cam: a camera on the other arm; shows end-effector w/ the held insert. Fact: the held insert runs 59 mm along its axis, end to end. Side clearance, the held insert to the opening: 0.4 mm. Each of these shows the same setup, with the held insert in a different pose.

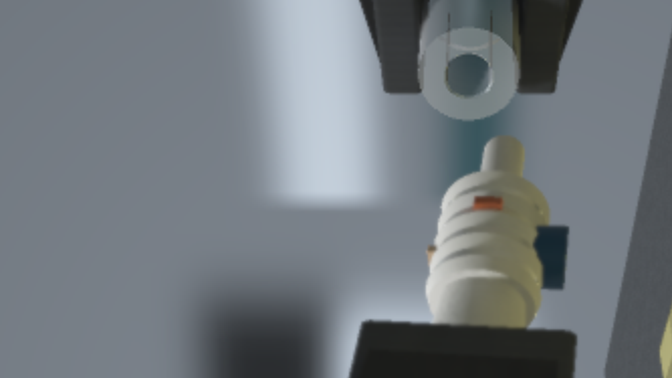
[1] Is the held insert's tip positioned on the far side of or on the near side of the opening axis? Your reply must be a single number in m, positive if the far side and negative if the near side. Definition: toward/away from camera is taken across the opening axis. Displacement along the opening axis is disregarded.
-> 0.003

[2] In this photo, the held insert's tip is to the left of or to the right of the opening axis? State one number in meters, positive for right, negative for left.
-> 0.005

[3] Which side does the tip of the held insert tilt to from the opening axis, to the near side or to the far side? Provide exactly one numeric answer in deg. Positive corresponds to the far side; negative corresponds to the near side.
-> 3

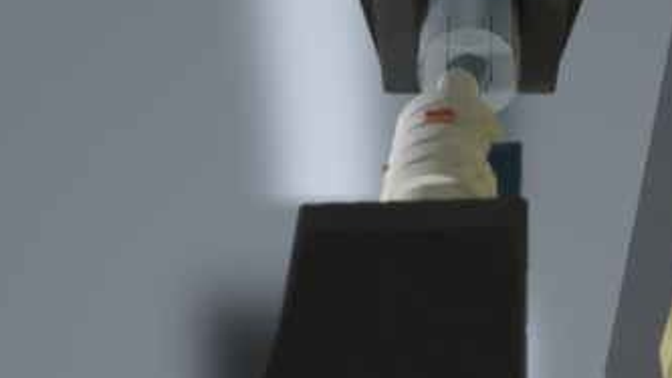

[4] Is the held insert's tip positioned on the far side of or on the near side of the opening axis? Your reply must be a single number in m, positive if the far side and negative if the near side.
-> 0.000

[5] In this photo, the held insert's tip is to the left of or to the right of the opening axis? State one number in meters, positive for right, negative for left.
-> -0.001

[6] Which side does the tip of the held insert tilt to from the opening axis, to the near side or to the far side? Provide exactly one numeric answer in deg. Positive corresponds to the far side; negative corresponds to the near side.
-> 6
